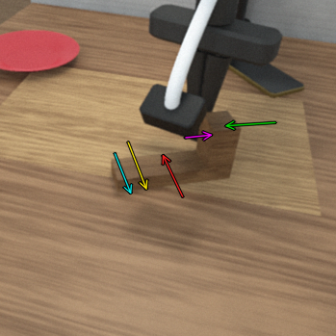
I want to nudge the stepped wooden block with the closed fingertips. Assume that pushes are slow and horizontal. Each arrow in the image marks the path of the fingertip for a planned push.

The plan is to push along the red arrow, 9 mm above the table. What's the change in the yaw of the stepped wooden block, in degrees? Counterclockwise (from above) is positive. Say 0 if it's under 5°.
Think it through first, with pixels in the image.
The push goes from (182, 196) to (163, 155).
In the image, it goes mostly up.
The center of mass is at (189, 157). Projected to the push's height, it's at (187, 167).
The push's line passes left of the center of mass.
Pushing up, left of the center of mass, turns it clockwise.
Answer: -43
